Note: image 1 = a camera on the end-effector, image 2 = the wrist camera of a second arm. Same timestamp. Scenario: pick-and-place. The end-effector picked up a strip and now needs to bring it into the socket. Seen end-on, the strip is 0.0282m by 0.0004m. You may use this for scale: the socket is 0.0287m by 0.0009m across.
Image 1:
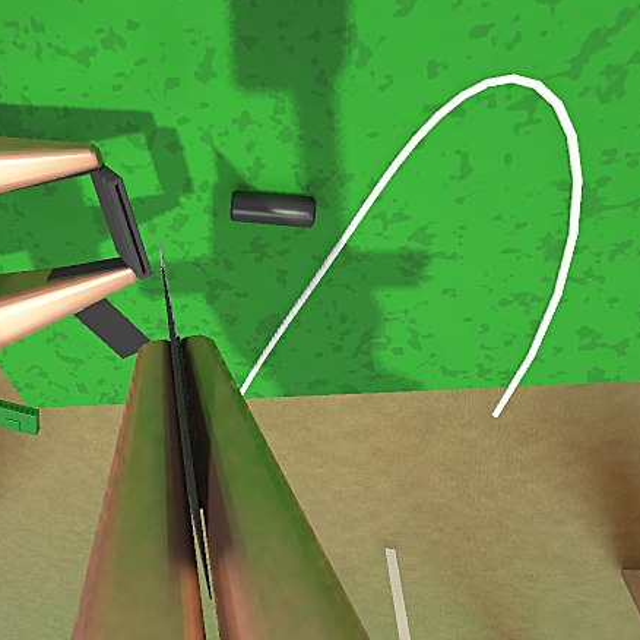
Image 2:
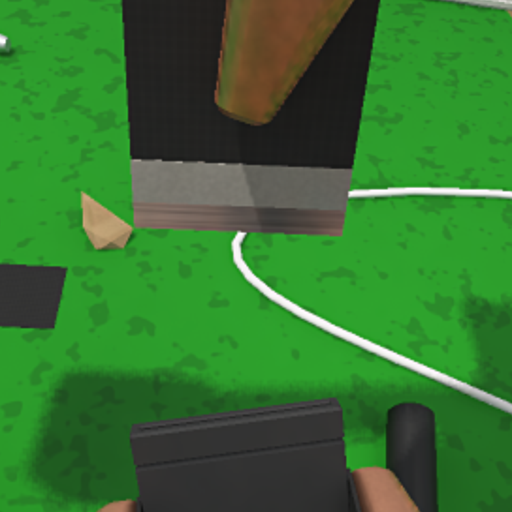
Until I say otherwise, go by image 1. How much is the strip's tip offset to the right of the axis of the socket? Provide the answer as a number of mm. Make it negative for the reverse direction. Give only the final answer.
-1.0
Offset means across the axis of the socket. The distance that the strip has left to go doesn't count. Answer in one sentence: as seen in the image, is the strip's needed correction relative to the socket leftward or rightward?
Its needed correction is rightward.
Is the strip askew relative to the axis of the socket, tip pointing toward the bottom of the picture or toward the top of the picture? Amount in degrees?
Up, 13°
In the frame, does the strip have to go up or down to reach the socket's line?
It has to go up in the frame.
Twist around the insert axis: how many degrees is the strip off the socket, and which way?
5°, clockwise
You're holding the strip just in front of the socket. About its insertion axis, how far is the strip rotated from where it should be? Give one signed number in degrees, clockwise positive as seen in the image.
+5°
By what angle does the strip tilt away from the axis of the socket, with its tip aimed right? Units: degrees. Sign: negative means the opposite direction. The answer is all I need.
18
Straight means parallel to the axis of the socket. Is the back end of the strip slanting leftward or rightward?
It slants leftward.
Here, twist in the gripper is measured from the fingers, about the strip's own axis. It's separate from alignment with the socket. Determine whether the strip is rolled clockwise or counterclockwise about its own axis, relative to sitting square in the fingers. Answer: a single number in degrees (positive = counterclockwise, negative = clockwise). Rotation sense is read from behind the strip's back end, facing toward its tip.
2
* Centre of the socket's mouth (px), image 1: [131, 231]
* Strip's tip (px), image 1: [168, 287]
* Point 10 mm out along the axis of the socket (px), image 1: [144, 243]
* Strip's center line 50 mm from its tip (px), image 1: [194, 501]
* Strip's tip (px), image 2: [238, 231]
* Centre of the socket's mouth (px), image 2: [235, 415]
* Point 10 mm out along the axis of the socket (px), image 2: [227, 354]
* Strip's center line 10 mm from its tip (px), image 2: [242, 163]
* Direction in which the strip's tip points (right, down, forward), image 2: [-0.05, 0.80, 0.60]
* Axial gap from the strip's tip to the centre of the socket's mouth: 28.4 mm
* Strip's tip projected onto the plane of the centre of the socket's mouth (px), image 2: [260, 418]
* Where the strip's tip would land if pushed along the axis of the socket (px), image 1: [128, 245]
